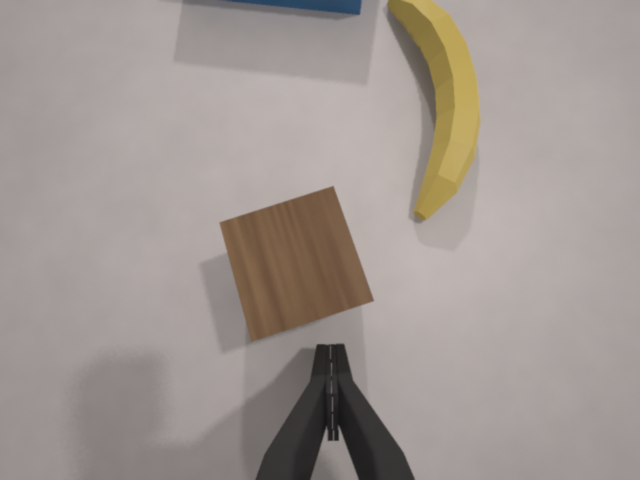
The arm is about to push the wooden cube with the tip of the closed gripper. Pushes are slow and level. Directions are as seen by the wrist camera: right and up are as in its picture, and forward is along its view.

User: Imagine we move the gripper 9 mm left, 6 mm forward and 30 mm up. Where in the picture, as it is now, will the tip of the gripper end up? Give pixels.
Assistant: [313, 304]

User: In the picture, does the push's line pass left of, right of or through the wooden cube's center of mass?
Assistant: Through it

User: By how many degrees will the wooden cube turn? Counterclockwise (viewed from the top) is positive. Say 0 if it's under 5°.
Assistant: 0

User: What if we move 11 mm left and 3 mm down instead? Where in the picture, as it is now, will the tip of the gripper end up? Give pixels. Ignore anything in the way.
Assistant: [310, 370]

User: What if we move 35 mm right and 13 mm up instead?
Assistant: [398, 338]
